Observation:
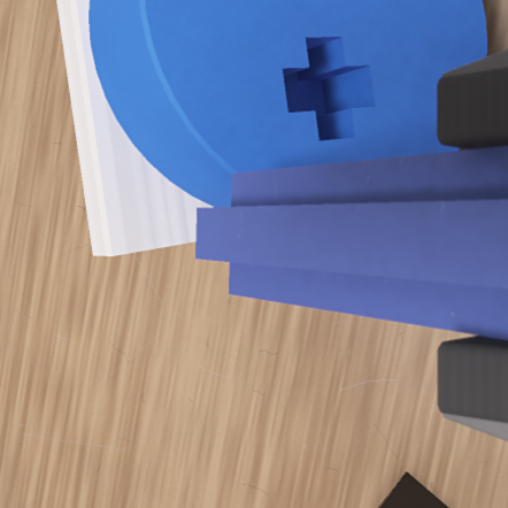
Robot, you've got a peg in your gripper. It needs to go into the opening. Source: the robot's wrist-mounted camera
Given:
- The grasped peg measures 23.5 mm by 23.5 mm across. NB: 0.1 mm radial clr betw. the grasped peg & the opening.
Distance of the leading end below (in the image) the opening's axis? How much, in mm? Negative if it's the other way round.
28
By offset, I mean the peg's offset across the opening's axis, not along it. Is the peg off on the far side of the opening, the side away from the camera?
No
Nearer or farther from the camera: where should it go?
farther
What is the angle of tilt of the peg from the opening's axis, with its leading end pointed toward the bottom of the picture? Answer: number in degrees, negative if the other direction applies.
-1
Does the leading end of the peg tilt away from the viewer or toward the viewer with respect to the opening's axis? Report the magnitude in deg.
0°
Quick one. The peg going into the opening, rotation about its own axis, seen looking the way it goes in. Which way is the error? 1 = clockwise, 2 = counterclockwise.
1
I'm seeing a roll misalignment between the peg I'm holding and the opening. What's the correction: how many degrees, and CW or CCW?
9° CCW
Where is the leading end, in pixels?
(253, 233)
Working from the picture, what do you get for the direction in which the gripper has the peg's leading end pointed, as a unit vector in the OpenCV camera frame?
[-0.65, 0.04, 0.76]
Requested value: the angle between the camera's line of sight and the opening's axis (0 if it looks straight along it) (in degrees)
33°
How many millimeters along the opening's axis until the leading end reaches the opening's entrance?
10 mm
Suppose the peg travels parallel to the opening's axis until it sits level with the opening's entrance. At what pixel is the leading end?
(230, 234)
